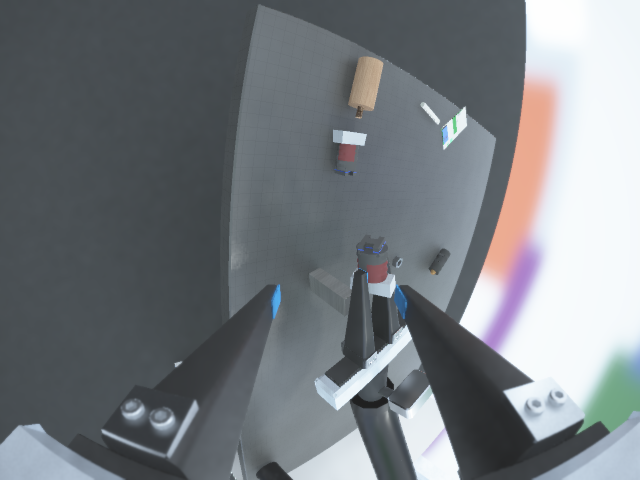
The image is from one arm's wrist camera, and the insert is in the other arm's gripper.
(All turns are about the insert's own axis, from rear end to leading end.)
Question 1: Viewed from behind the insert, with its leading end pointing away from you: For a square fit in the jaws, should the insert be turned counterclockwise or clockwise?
counterclockwise
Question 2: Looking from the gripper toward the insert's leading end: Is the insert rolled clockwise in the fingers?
yes
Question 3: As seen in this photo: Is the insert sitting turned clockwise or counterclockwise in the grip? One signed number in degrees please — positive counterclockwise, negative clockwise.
20
